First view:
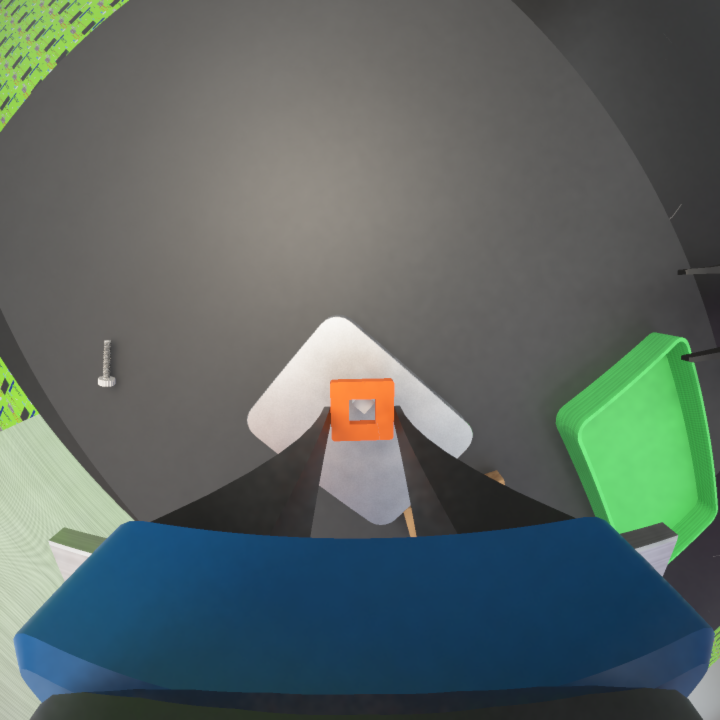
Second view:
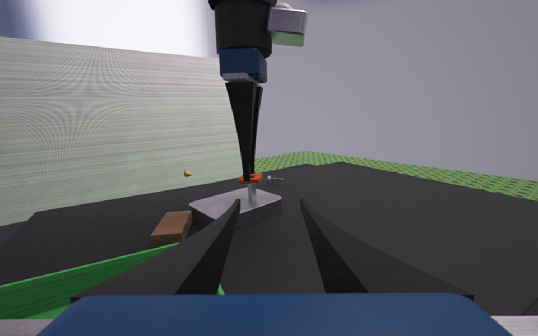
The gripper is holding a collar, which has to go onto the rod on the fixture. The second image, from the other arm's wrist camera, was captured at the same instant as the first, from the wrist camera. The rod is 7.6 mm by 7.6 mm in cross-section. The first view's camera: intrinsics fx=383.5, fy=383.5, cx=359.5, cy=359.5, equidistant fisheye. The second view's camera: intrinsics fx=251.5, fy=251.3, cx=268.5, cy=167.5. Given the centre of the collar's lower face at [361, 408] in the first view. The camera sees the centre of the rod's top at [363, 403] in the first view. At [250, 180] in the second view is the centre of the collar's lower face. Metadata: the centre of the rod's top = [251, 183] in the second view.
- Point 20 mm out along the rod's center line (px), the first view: [364, 417]
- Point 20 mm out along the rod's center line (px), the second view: [250, 168]

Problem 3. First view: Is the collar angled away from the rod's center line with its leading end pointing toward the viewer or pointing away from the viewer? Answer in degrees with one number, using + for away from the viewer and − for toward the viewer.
-4
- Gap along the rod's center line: 4.0 mm
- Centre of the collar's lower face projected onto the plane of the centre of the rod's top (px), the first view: [361, 405]
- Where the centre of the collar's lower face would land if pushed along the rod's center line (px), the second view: [250, 183]
